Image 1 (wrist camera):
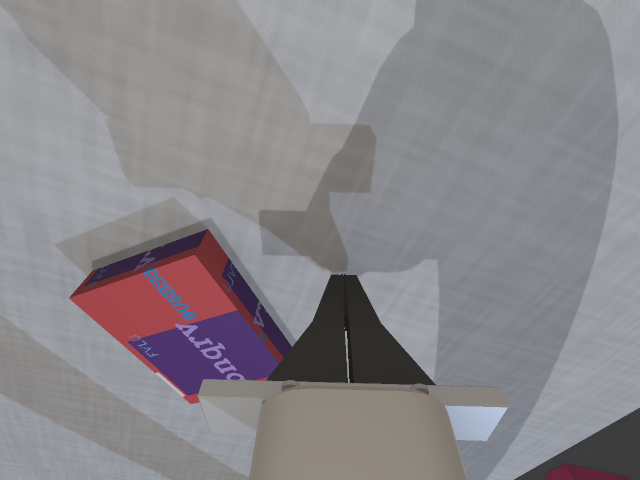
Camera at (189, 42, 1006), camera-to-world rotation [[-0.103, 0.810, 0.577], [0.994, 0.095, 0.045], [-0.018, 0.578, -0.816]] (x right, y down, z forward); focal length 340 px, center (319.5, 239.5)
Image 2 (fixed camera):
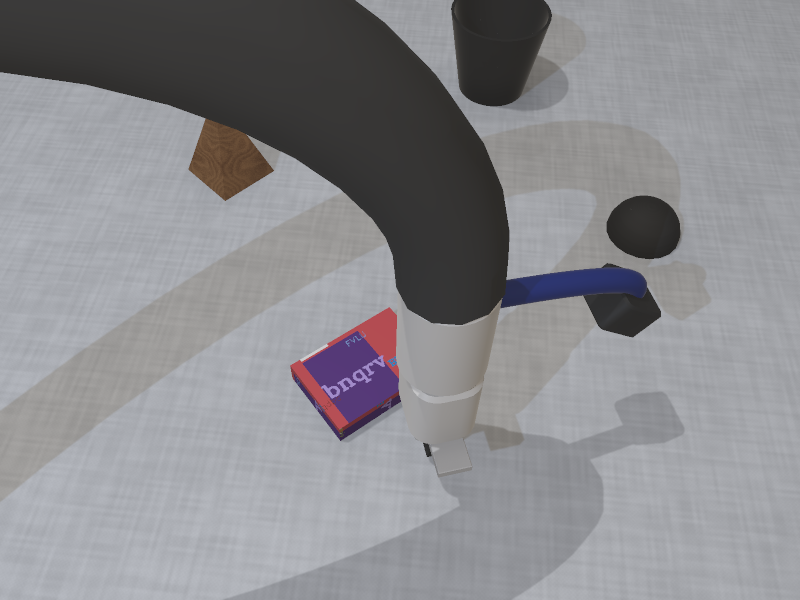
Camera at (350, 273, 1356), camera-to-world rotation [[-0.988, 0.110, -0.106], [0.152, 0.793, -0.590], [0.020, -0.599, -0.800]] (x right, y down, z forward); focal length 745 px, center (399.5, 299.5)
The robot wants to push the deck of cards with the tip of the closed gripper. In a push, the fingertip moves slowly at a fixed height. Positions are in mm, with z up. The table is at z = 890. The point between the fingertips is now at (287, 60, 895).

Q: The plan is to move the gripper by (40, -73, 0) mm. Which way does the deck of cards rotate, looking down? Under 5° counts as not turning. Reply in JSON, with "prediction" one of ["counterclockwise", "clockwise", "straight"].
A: {"prediction": "straight"}
